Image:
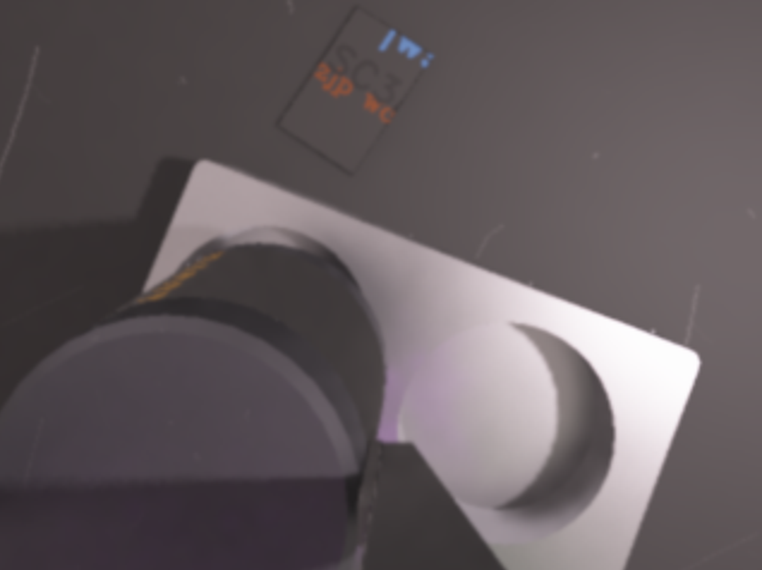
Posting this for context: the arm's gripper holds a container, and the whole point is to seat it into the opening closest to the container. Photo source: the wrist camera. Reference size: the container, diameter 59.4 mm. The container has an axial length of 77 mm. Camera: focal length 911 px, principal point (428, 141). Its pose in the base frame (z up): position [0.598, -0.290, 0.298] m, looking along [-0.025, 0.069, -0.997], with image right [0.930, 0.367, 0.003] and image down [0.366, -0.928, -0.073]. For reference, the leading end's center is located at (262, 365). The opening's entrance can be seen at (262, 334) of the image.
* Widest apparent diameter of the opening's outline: 219 px
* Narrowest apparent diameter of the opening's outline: 214 px
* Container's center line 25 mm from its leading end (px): (239, 400)
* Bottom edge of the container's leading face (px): (263, 480)
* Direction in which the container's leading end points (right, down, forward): [0.01, -0.04, 1.00]
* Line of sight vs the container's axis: 19.3°
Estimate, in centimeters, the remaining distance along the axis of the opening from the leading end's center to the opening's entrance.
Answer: Can't tell exactly when looking along the axis: about 3.9 to 6.7 cm. A side view would settle it.
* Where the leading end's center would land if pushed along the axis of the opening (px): (290, 339)
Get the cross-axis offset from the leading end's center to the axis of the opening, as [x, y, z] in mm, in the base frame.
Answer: [-8.1, -1.7, 0.0]
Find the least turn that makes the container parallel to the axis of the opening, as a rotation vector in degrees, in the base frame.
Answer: [-6, -2, 0]
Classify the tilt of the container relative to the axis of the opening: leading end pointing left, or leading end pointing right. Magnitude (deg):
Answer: Right, 0.6°
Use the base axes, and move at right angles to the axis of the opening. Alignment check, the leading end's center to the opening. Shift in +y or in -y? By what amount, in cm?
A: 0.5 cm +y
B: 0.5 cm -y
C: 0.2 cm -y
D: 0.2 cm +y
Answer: C
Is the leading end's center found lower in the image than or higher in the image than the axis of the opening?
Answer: Lower
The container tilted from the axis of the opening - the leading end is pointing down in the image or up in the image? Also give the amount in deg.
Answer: Up, 6.6°
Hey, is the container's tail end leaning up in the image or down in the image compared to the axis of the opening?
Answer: Down
